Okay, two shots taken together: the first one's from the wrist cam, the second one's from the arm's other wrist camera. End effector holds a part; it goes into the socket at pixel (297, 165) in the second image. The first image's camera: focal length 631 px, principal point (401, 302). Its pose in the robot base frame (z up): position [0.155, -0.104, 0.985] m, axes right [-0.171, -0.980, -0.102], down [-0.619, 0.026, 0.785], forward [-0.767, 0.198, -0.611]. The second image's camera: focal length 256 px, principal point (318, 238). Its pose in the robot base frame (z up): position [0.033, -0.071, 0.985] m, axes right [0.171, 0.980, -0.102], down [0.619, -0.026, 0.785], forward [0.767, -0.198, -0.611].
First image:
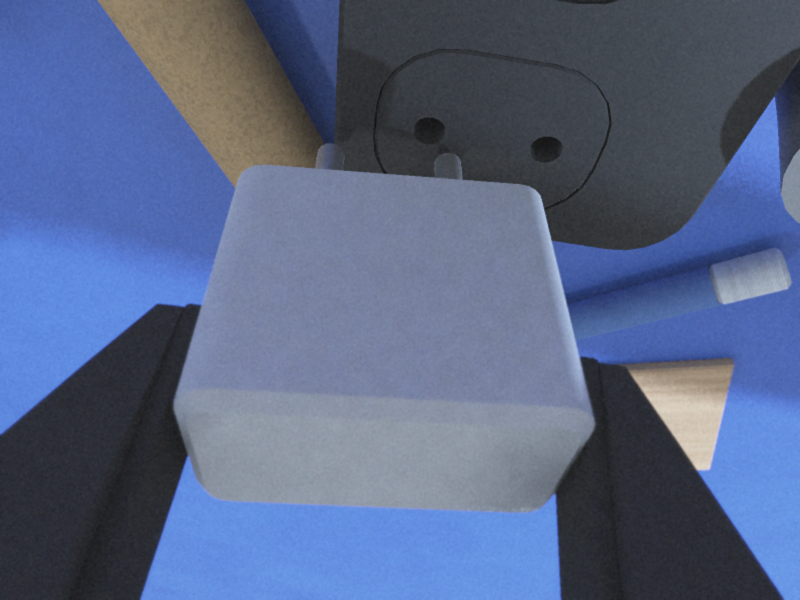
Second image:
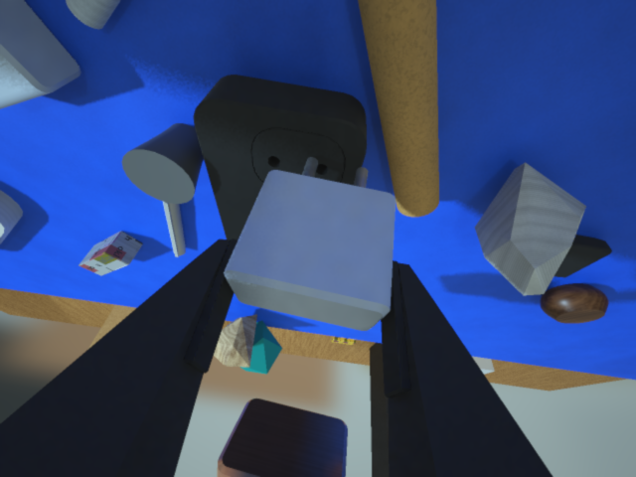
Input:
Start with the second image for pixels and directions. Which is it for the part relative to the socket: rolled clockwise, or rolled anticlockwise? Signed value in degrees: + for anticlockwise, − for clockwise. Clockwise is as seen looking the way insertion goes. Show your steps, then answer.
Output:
Across its tip, its midline runs from (307, 159) to (367, 171)
Matched to the socket, that would run from (307, 159) to (367, 172)
So it's rolled about 1° anticlockwise
=> 1
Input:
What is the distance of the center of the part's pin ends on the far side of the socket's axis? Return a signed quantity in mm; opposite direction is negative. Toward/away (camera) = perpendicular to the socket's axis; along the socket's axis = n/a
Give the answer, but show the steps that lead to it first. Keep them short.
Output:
The second image: tip at (337, 165), socket at (297, 165)
The first image: tip at (389, 157), socket at (487, 140)
Let g be the gap along the axis, d the offset away from the second image's camera, and s the offset to the right in the second image
s ≈ 15.0 mm
In the second image it looks -3.9 mm out along the axis: 0.61 g + 0.79 d - 0.09 s = -3.9
In the first image it looks 2.7 mm out along the axis: 0.61 g - 0.77 d - 0.18 s = 2.7
Solving: g = 2.4 mm, d = -5.1 mm
=> -5.1
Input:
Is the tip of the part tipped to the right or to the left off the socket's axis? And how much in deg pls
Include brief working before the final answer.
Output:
Tip at (337, 165)
50 mm back along its center line: (307, 288)
If it were straight, that would be at (326, 284)
The difference has a component of 16.7 px to the left
At about 3.76 px/mm, that's 16.7 / 3.76 = 4.4 mm
Its rear end leans asin(4.4 / 50) = 5° that way, so its tip points to the right
=> 5° right
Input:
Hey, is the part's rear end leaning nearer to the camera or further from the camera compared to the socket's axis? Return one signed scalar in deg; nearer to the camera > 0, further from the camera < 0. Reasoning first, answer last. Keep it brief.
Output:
If it were straight, the part would be seen about 36° from end-on
It's seen about 41° from end-on
Its rear end leans 41 - 36 = 5° further from the camera, so its tip points nearer to the camera
=> -5
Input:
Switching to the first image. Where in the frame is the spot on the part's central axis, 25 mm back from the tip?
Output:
(387, 264)
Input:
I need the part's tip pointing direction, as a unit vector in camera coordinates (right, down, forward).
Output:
[0.00, -0.74, 0.68]
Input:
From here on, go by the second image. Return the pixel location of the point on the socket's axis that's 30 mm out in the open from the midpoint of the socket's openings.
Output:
(284, 222)
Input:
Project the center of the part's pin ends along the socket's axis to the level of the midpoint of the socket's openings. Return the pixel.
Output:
(337, 162)
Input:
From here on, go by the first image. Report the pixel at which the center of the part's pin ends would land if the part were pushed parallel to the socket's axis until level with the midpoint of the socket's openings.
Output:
(391, 148)
